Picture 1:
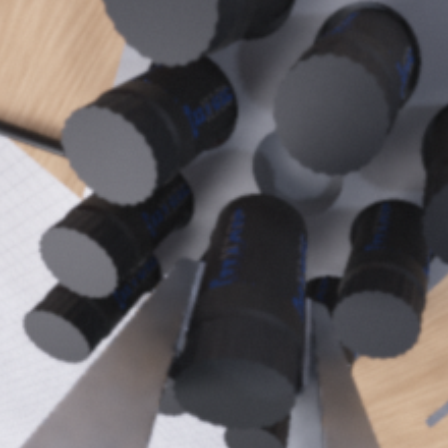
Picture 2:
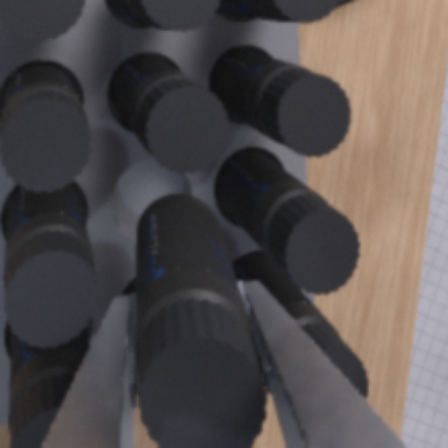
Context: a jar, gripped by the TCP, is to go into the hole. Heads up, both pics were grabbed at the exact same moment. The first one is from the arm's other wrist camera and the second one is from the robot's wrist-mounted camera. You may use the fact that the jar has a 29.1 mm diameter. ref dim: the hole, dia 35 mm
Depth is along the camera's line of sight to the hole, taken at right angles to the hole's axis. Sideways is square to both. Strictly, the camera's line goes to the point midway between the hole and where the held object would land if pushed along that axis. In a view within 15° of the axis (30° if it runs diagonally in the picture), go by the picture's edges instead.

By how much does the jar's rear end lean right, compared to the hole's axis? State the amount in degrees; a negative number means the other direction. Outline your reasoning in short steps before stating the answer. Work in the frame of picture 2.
Leading end at (177, 232)
50 mm back along its center line: (194, 347)
If it were straight, that would be at (240, 335)
The difference has a component of 46.6 px left
At about 4.25 px/mm, that's 46.6 / 4.25 = 11.0 mm
Its rear end leans asin(11.0 / 50) = 13° that way, so its leading end points right
=> -13

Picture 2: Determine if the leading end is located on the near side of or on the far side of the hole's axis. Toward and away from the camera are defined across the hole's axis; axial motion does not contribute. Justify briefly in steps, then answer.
Picture 2: leading end at (177, 232), hole at (152, 200)
Picture 1: leading end at (262, 229), hole at (297, 174)
Let g be the gap along the axis, d the offset away from picture 2's camera, and s the offset to the right in picture 2
s ≈ 2.0 mm
In picture 2 it looks 12.8 mm out along the axis: 0.46 g + 0.89 d - 0.01 s = 12.8
In picture 1 it looks 20.6 mm out along the axis: 0.47 g - 0.77 d + 0.42 s = 20.6
Solving: g = 35.5 mm, d = -4.0 mm
=> near side
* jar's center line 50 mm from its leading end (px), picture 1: (243, 347)
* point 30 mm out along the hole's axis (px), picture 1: (273, 212)
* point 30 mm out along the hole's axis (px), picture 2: (174, 237)
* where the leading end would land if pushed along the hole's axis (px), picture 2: (152, 190)
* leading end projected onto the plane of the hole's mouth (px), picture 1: (291, 183)

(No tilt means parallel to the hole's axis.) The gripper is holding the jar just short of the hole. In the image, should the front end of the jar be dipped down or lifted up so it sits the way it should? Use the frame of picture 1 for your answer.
down

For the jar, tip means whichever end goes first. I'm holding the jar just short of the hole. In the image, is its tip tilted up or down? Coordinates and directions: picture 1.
Up
